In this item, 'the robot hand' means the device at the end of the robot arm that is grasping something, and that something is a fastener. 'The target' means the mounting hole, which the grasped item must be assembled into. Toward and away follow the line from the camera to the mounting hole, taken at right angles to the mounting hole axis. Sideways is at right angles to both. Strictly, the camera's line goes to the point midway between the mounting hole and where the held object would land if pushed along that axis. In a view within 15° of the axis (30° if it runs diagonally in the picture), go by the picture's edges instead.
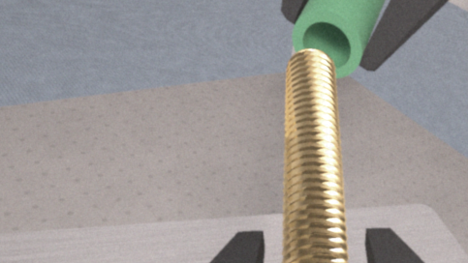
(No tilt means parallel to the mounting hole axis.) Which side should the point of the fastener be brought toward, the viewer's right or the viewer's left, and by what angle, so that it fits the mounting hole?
The viewer's right, 17°
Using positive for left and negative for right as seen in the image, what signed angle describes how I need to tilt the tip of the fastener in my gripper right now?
-17°
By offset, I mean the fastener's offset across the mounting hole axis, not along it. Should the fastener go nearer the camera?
Yes
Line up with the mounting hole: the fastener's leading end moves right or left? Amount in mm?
1.6 mm right
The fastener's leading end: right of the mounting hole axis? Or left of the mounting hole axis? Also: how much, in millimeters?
1.6 mm left
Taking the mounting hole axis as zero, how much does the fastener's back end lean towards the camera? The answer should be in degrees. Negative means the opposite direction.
8
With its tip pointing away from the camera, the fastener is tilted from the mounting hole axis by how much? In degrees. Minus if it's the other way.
8
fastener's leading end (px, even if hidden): [310, 69]
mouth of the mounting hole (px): [326, 46]
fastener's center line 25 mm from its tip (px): [311, 114]
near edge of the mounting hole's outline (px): [336, 26]
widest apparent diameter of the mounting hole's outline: 52 px
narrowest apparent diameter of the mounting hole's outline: 42 px
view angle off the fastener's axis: 37°
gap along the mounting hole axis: 15.3 mm
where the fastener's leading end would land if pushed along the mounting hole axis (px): [322, 46]
